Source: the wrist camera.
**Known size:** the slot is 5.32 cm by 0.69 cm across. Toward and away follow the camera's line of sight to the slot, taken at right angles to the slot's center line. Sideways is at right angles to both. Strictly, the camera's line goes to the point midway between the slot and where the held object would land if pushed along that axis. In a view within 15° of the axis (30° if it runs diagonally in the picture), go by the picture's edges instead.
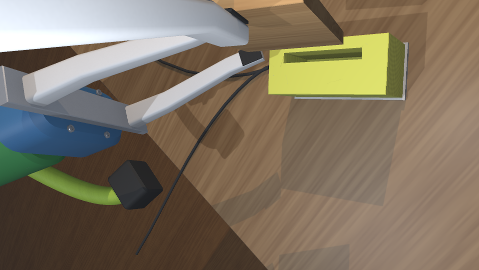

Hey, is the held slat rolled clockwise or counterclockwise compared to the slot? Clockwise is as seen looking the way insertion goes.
counterclockwise
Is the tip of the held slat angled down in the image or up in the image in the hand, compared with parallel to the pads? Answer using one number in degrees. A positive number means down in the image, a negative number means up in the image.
-5
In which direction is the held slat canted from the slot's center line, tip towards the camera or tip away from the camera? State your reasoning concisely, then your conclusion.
Tip at (293, 42)
50 mm back along its center line: (263, 26)
If it were straight, that would be at (239, 23)
The difference has a component of 22.3 px towards the camera
At about 1.92 px/mm, that's 22.3 / 1.92 = 11.6 mm
Its rear end leans asin(11.6 / 50) = 13° that way, so its tip points away from the camera
Answer: away
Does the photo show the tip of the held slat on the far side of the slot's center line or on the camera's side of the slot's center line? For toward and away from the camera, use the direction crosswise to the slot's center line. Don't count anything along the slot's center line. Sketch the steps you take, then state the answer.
Tip at (293, 42), slot at (320, 55)
Gap along the axis ≈ 43.1 mm
Pushed straight in, it lands at (324, 53)
Its miss has a component of 3.4 px towards the camera
Scale that way ≈ 1.44 px/mm
Offset = 3.4 / 1.44 = 2.4 mm
Answer: camera's side
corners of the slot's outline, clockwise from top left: (283, 52), (362, 47), (361, 59), (283, 63)
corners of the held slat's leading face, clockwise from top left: (247, 40), (343, 31), (343, 44), (248, 52)
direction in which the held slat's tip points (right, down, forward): [0.38, -0.09, 0.92]
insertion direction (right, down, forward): [0.58, -0.03, 0.81]
